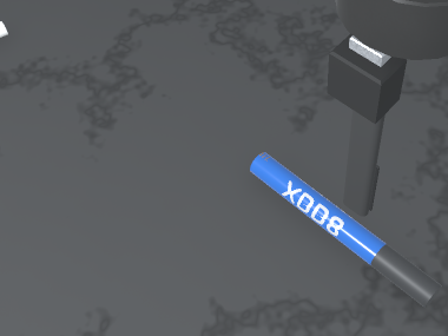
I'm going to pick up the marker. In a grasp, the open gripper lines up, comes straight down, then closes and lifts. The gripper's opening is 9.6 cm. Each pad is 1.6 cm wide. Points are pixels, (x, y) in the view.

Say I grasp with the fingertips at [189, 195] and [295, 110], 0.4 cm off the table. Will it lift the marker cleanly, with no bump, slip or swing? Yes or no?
No
